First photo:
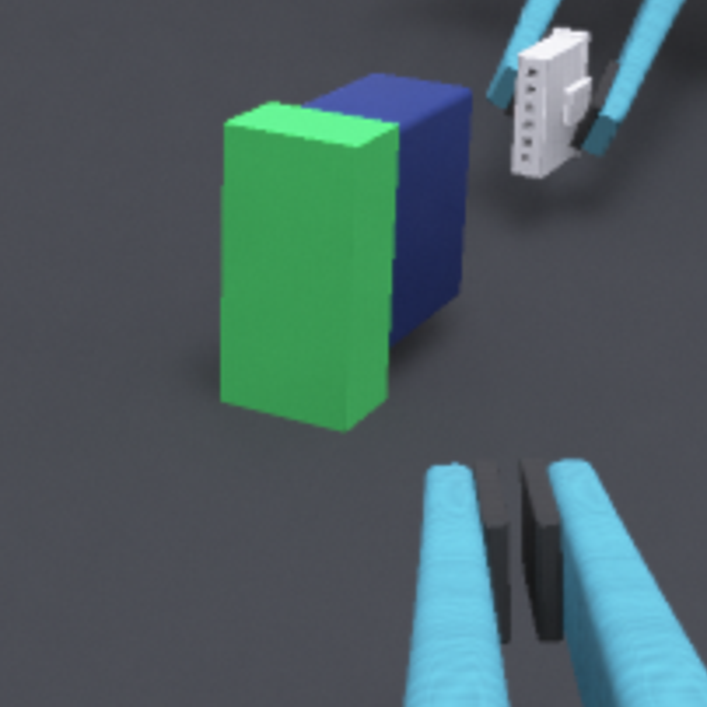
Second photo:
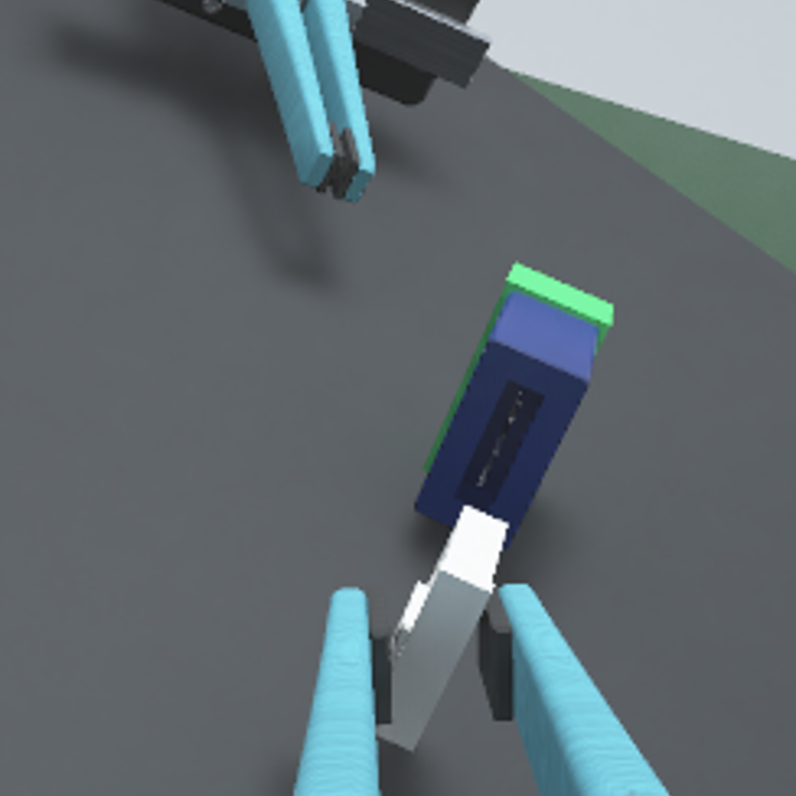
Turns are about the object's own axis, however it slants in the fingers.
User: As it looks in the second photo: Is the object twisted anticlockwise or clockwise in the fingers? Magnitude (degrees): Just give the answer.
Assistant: 23° clockwise

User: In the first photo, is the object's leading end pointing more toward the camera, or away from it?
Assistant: toward
